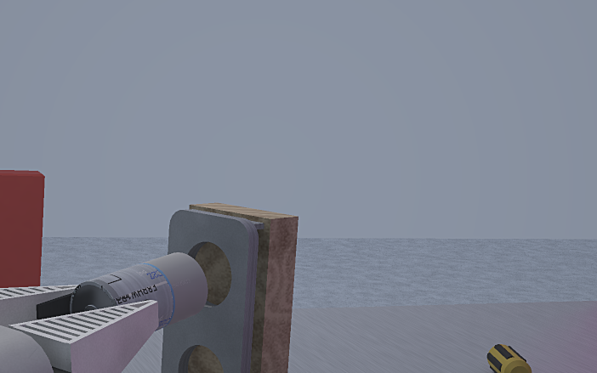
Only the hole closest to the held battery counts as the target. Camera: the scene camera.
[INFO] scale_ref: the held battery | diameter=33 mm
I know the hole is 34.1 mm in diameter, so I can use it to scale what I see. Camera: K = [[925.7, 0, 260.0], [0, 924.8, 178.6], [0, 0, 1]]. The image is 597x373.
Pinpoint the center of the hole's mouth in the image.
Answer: (207, 274)
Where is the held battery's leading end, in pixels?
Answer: (183, 284)
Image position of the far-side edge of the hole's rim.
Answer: (184, 278)
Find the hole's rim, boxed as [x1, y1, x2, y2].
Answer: [183, 241, 231, 306]
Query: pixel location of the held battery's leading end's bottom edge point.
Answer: (190, 315)
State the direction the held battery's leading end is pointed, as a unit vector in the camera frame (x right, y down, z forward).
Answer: [0.59, -0.15, 0.79]
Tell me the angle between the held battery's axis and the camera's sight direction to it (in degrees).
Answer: 44°
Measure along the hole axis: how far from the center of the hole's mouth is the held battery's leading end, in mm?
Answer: 18.2 mm
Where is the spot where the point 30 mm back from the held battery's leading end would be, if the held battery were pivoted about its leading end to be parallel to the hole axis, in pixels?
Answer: (138, 291)
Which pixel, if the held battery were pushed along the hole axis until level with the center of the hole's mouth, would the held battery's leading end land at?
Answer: (207, 280)
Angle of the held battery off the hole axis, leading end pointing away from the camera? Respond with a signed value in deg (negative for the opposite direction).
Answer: 2
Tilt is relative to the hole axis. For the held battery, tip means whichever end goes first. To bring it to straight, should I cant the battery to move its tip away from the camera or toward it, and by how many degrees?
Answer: Tip toward the camera, 2°
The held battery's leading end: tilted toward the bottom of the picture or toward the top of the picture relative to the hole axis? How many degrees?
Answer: Up, 8°
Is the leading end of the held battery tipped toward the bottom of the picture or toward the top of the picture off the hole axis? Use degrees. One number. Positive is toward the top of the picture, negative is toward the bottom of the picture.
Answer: 8
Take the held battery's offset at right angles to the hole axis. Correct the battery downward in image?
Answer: No
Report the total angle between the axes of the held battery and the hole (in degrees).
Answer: 8°
